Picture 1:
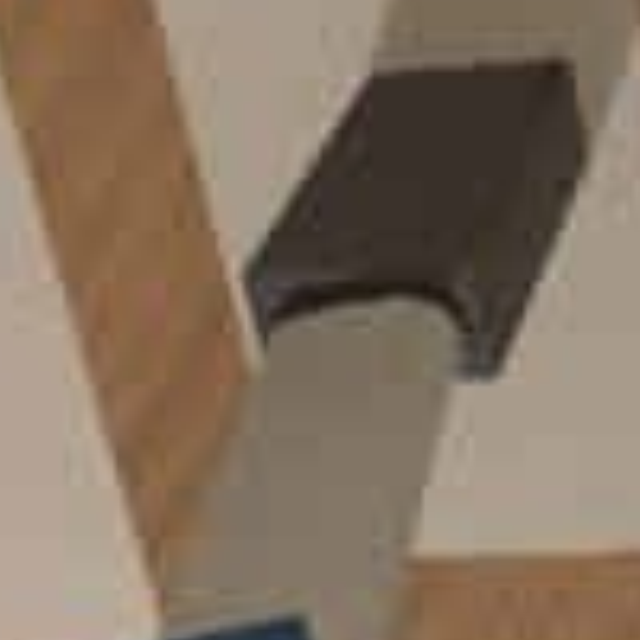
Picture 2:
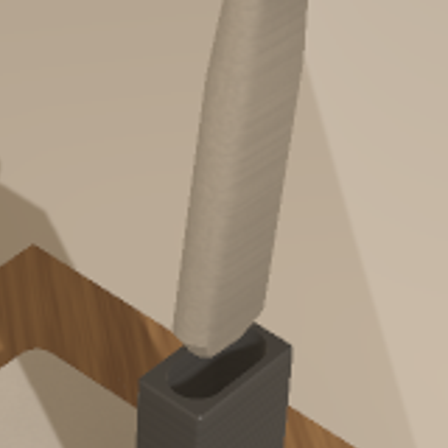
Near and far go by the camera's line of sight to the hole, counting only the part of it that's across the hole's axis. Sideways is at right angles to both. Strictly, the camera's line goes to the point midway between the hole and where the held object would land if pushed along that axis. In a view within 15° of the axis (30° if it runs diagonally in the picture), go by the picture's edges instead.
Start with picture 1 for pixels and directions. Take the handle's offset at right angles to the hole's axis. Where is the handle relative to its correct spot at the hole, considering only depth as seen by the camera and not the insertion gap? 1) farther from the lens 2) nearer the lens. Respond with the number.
2
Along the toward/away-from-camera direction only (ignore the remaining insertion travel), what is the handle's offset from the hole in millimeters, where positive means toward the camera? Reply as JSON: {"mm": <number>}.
{"mm": 1.8}
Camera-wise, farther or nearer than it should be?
Nearer
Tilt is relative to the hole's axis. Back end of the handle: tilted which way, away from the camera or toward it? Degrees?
Toward the camera, 4°
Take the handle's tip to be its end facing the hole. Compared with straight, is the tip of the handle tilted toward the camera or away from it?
The tip is tilted 4° away from the camera.
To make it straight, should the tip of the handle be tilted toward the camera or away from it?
The tip should be tilted 4° toward the camera.
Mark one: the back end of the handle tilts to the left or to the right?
right
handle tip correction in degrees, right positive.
5
